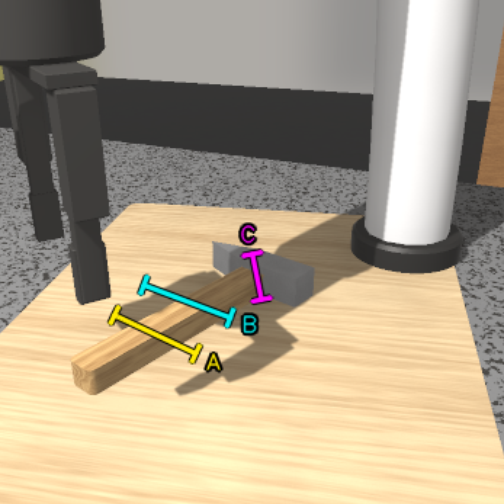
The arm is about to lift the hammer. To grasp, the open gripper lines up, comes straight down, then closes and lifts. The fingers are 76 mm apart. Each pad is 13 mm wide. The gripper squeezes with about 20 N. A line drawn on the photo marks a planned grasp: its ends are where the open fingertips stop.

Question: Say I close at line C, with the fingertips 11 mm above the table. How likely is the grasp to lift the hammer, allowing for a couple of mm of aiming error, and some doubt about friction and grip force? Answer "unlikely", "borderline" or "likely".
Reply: likely
